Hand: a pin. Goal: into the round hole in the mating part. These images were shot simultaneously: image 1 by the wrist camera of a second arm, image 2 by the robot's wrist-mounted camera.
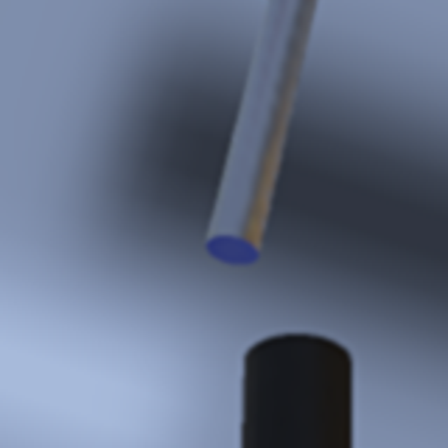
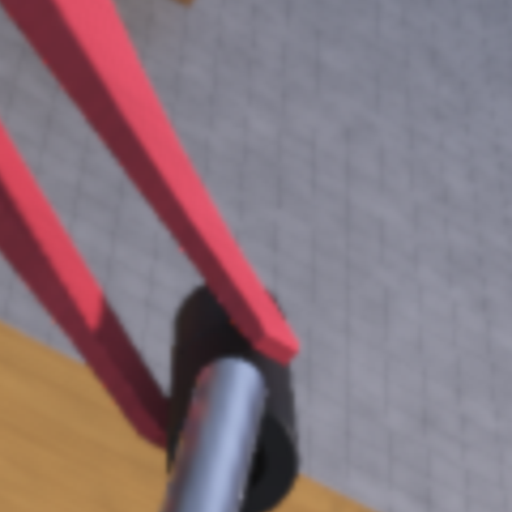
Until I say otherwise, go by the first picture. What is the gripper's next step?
Swing the pin's tail end 9.9° left, pivoting on its tip. Shift the pin 9 mm right and 8 mm farther from the camera. Then push it straight in.
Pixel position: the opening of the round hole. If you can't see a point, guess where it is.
(297, 358)
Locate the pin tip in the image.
(232, 250)
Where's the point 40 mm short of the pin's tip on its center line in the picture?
(287, 24)
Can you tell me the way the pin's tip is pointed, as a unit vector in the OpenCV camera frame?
[-0.16, 0.85, -0.50]
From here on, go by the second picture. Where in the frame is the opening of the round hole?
(232, 462)
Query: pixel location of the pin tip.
(231, 390)
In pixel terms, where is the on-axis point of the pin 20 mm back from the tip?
(206, 482)
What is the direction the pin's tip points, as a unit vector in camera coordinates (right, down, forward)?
[0.12, -0.43, 0.89]
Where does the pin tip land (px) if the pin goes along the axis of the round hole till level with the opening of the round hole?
(230, 354)
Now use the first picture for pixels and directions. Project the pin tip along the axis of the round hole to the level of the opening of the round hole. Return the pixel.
(229, 326)
